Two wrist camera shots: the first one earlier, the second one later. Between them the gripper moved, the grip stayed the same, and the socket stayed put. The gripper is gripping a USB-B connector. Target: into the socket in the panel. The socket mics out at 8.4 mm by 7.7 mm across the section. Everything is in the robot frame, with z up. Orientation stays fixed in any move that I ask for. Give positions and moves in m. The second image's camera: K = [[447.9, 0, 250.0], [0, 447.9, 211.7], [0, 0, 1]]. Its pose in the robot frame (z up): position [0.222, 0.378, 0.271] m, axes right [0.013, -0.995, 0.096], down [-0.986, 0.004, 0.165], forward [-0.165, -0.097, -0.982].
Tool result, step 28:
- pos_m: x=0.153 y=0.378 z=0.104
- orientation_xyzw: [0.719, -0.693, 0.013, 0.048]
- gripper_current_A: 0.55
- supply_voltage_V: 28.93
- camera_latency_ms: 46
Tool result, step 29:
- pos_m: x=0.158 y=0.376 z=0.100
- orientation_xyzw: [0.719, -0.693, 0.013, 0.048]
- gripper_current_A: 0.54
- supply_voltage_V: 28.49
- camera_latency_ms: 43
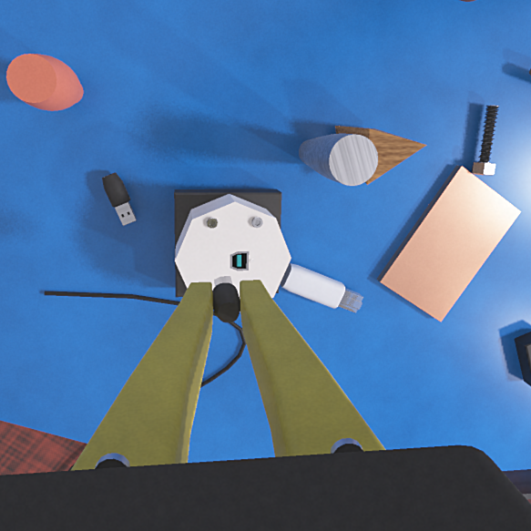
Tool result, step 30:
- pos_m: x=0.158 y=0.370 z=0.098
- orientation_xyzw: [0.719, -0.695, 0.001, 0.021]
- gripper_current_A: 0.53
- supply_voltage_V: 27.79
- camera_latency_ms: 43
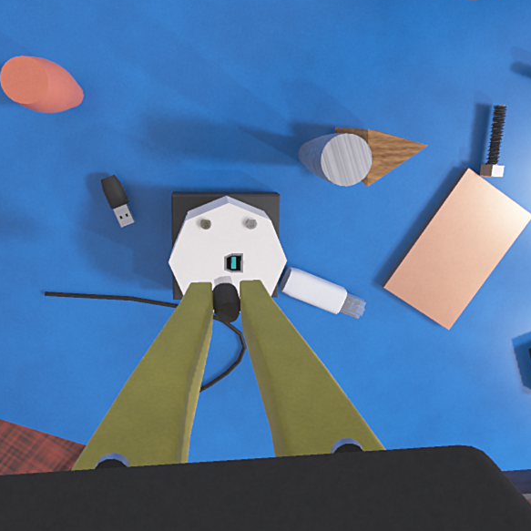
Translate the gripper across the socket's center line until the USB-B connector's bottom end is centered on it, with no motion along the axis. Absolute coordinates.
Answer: x=0.158 y=0.363 z=0.098
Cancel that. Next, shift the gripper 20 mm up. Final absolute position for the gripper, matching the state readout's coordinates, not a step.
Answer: x=0.158 y=0.370 z=0.118
